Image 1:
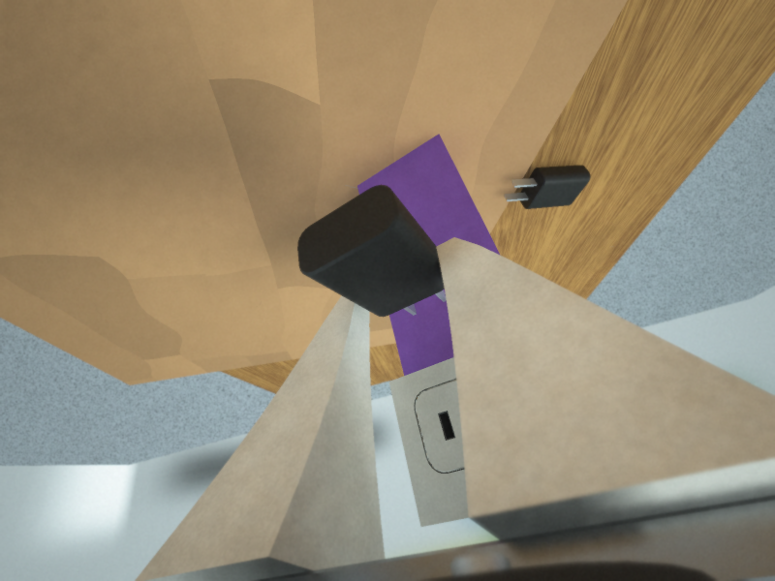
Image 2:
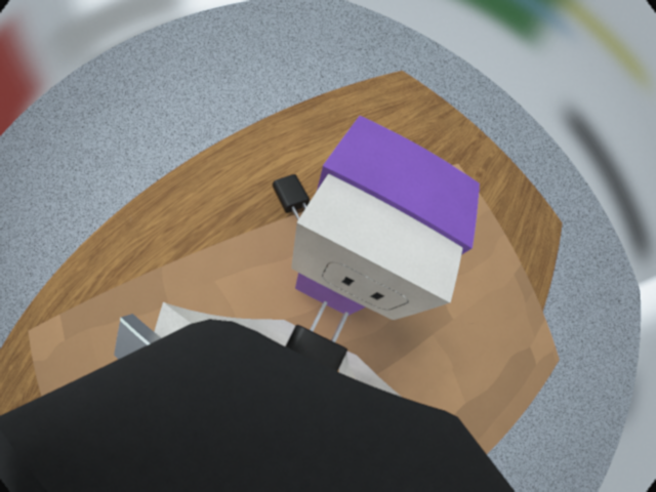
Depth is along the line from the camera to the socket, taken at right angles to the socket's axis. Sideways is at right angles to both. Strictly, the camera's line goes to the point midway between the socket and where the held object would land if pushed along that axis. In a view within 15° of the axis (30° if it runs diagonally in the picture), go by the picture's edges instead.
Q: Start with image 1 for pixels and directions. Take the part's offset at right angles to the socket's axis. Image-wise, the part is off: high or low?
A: High

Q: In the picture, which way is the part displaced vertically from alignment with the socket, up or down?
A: Up

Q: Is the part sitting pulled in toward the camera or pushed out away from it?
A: Pushed out away from the camera, 31 mm.

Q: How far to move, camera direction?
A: 31 mm toward the camera.
